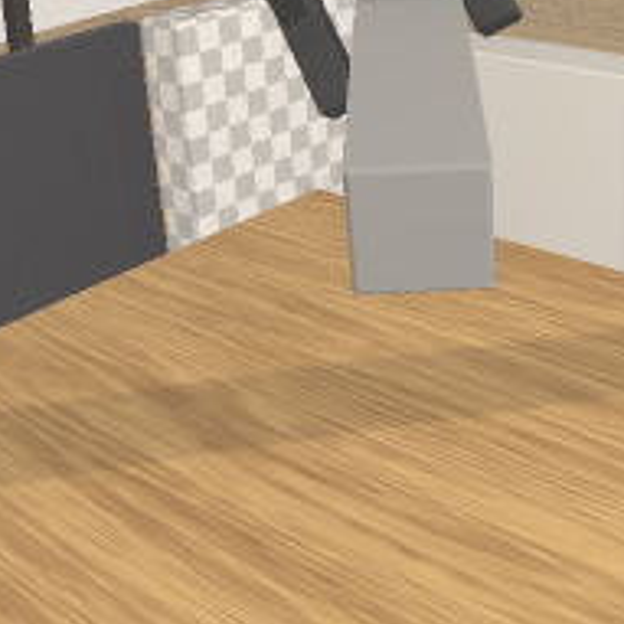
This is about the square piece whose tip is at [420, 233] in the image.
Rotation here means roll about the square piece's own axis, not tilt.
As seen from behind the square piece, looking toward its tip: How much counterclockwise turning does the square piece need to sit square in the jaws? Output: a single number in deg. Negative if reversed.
-27
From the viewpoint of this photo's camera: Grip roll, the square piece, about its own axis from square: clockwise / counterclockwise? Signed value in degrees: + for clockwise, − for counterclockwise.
+27
